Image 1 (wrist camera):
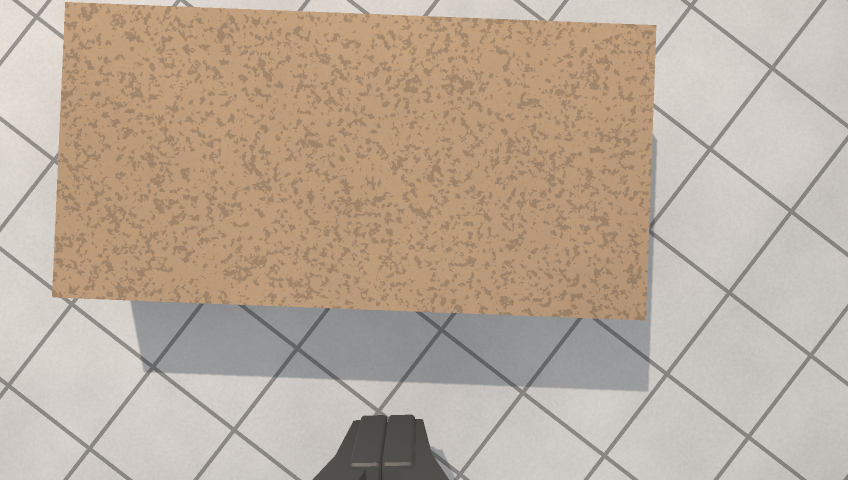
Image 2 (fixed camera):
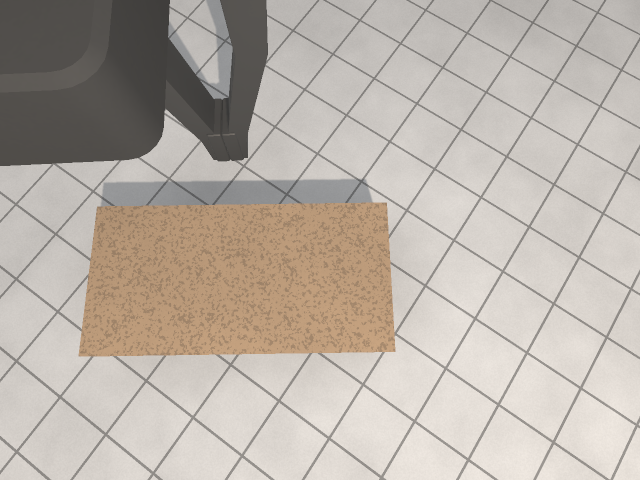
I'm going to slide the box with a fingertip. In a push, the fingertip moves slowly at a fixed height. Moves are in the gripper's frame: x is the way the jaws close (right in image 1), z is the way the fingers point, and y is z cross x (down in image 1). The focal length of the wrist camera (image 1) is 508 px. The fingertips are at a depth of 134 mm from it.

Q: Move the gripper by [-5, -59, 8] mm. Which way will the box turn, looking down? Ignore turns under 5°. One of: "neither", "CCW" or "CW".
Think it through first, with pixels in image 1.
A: The push goes from [389, 454] to [366, 230].
In image 1, it goes mostly up.
The center of mass is at [362, 170].
The push's line passes through the center of mass.
Pushing up, through the center of mass, slides it with almost no turn.
Answer: neither
